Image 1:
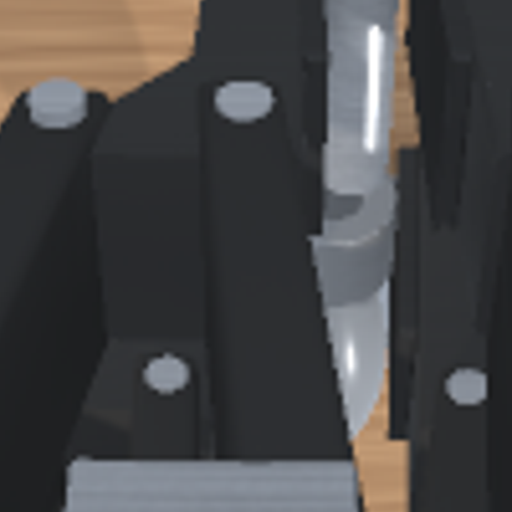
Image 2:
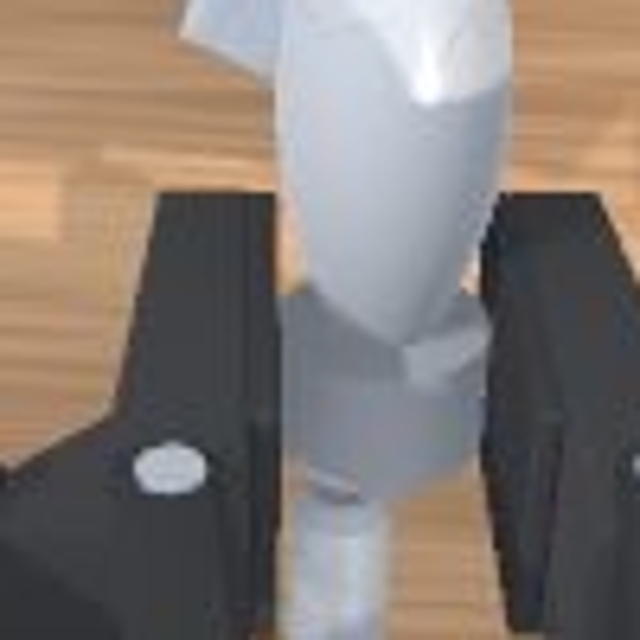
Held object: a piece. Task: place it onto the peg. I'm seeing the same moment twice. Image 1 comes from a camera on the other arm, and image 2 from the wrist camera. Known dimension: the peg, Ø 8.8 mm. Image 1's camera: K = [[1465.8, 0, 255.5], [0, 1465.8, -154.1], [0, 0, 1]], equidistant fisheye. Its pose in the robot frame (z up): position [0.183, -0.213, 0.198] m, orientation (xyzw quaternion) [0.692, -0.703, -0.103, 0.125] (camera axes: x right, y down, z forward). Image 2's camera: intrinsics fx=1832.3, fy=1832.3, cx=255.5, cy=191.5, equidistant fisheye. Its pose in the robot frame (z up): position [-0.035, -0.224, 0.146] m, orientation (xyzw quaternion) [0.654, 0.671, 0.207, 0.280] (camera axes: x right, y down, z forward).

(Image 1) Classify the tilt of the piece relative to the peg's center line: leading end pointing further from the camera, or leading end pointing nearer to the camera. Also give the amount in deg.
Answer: 0.0°

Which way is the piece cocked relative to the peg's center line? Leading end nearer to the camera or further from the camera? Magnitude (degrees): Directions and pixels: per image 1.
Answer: 0.0°

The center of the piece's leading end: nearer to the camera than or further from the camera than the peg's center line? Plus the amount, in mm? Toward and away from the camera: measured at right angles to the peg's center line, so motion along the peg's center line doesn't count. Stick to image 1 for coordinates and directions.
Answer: 2 mm further
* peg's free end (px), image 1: [351, 180]
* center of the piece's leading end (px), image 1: [327, 195]
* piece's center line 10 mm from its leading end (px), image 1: [325, 249]
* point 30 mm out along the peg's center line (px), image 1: [342, 337]
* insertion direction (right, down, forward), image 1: [0.00, -0.86, -0.50]
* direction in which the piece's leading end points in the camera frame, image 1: [0.00, -0.86, -0.50]
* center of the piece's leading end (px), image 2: [377, 433]
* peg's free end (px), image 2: [343, 489]
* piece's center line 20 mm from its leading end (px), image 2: [387, 233]
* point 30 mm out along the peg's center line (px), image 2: [356, 186]
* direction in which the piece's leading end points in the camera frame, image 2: [-0.01, 0.88, 0.48]
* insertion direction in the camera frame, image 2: [-0.01, 0.88, 0.48]
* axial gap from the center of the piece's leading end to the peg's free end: 5 mm
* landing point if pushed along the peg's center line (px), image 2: [374, 475]
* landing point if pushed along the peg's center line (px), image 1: [328, 169]

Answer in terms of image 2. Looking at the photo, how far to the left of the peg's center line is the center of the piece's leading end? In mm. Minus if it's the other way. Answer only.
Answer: -3
